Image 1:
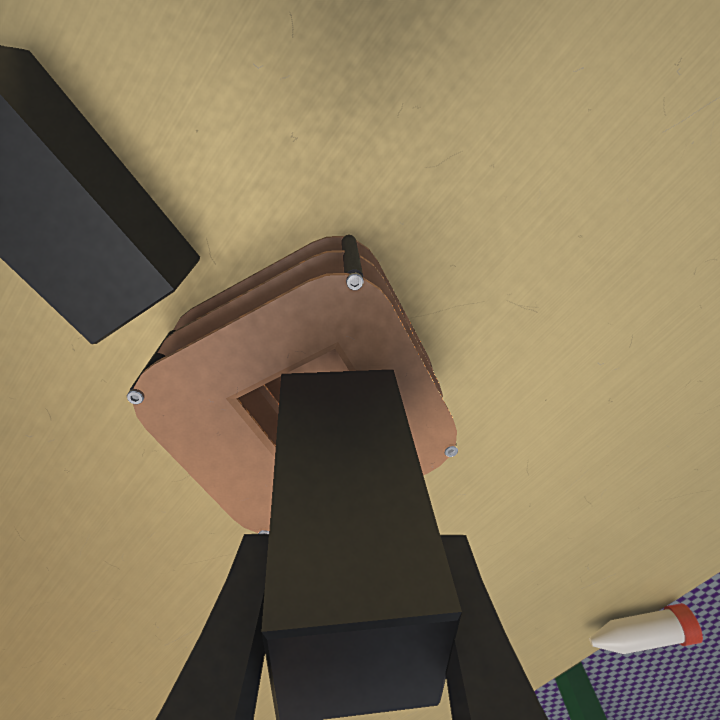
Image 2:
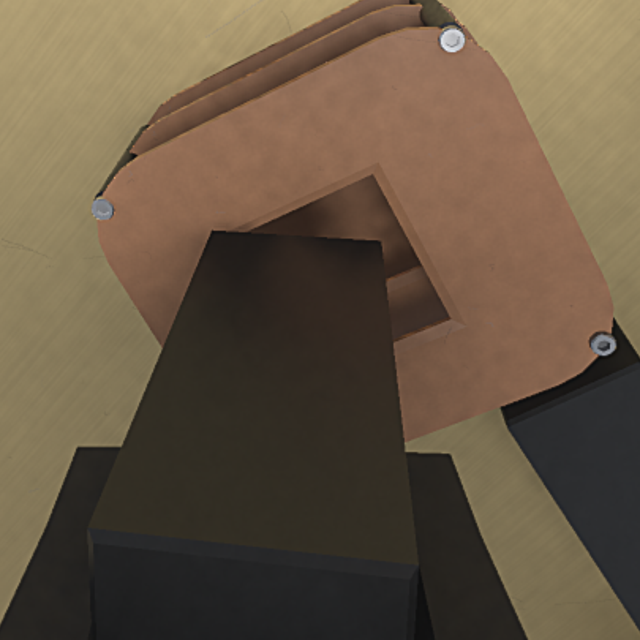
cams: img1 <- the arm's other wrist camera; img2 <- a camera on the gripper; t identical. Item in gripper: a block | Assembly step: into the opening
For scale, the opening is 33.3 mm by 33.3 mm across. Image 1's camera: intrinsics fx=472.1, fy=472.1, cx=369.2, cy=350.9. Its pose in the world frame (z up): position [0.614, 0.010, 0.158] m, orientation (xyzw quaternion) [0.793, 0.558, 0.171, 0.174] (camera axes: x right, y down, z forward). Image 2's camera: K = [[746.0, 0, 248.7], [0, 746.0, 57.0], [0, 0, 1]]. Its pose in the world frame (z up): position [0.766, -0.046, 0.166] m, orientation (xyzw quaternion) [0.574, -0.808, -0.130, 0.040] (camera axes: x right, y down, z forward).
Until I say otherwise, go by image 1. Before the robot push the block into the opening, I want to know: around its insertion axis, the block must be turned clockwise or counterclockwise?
Counterclockwise
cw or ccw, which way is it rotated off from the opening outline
cw
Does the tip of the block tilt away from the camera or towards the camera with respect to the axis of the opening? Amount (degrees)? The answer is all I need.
towards, 3.8°
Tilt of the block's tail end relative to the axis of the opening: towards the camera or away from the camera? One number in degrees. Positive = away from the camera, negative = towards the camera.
3.8
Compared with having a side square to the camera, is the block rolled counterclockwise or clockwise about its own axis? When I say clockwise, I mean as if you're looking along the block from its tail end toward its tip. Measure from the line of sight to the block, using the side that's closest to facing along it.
clockwise
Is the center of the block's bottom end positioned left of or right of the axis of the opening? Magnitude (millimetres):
right, 7 mm
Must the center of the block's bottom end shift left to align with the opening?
yes
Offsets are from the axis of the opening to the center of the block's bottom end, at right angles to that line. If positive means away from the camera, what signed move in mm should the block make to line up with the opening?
+4 mm
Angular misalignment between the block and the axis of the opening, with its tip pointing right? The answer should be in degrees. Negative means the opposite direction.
-2.4
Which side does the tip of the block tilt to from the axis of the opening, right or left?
left
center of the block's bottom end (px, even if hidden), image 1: (338, 413)
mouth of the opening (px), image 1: (314, 416)
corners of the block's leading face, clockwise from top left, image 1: (284, 374), (390, 370), (385, 447), (290, 452)
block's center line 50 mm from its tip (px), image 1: (352, 569)
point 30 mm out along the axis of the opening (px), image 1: (310, 488)
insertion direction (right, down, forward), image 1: [-0.08, -0.47, 0.88]
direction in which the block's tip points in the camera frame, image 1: [-0.11, -0.53, 0.84]
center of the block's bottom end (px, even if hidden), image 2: (293, 310)
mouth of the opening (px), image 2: (332, 285)
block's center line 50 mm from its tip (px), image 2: (266, 525)
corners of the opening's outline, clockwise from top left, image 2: (213, 248), (373, 175), (452, 322), (295, 385)
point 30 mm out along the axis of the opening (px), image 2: (337, 395)
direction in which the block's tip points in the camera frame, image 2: [0.12, -0.19, 0.97]
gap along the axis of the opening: 4 mm
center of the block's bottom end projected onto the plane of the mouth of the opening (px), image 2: (294, 300)
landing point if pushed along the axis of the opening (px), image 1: (338, 406)
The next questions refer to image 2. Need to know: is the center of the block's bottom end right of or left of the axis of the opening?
left
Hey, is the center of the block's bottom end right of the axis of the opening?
no
